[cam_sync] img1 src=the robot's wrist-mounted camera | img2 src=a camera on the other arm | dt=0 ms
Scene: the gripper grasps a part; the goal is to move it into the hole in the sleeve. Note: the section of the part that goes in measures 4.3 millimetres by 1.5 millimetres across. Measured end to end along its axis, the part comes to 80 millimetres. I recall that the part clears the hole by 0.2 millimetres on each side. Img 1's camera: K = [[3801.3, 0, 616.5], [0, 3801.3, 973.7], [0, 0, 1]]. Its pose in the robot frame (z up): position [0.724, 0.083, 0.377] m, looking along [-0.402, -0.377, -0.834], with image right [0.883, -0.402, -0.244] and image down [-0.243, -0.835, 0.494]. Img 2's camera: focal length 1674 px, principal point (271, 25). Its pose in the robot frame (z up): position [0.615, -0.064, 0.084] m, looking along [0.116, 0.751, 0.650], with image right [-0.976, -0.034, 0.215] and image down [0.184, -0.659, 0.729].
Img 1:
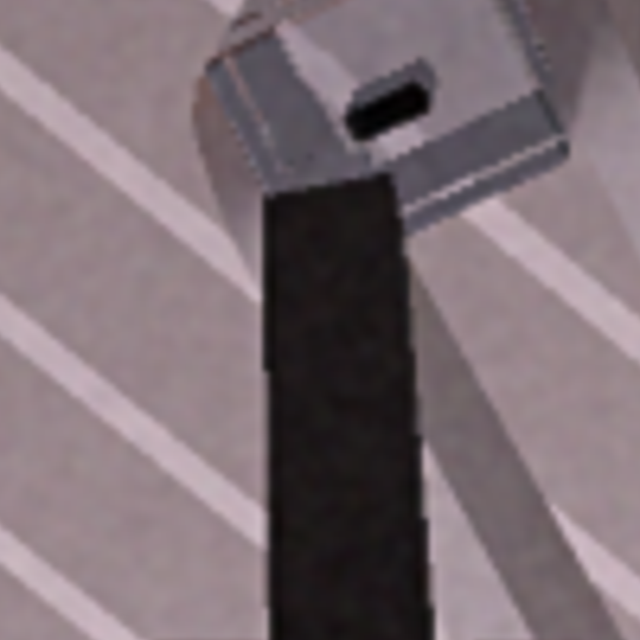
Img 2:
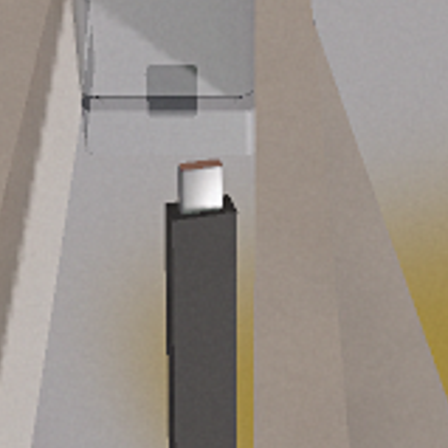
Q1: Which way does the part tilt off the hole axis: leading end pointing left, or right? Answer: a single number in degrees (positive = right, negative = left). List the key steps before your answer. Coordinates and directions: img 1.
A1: Leading end at (331, 167)
30 mm back along its center line: (345, 476)
If it were straight, that would be at (262, 341)
The difference has a component of 75.8 px right
At about 22.49 px/mm, that's 75.8 / 22.49 = 3.4 mm
Its rear end leans asin(3.4 / 30) = 7° that way, so its leading end points left
Answer: -7
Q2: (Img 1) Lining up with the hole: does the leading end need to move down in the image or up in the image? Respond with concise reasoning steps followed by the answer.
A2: Leading end at (331, 167), hole at (387, 112)
Gap along the axis ≈ 7.2 mm
Pushed straight in, it lands at (345, 132)
Its miss has a component of 20.6 px down in the image
Scale that way ≈ 18.95 px/mm
Offset = 20.6 / 18.95 = 1.1 mm
Answer: Up
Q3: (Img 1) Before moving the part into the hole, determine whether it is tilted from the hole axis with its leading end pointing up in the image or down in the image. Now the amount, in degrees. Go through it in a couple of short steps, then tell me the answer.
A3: Leading end at (331, 167)
30 mm back along its center line: (345, 476)
If it were straight, that would be at (262, 341)
The difference has a component of 140.6 px down in the image
At about 21.71 px/mm, that's 140.6 / 21.71 = 6.5 mm
Its rear end leans asin(6.5 / 30) = 13° that way, so its leading end points up in the image
Answer: Up, 13°
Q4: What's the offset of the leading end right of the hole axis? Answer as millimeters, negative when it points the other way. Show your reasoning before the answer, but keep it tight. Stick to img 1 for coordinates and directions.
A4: Leading end at (331, 167), hole at (387, 112)
Gap along the axis ≈ 7.2 mm
Pushed straight in, it lands at (345, 132)
Its miss has a component of 42.3 px left
Scale that way ≈ 18.98 px/mm
Offset = 42.3 / 18.98 = 2.2 mm
Answer: -2.2
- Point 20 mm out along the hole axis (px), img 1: (350, 213)
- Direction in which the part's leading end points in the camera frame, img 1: [-0.08, -0.63, 0.78]
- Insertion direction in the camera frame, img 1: [0.03, -0.44, 0.90]
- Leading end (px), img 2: (200, 164)
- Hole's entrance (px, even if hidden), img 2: (172, 110)
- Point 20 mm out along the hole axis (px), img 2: (179, 252)
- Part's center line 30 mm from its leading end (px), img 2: (201, 409)
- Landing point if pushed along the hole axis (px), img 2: (198, 110)
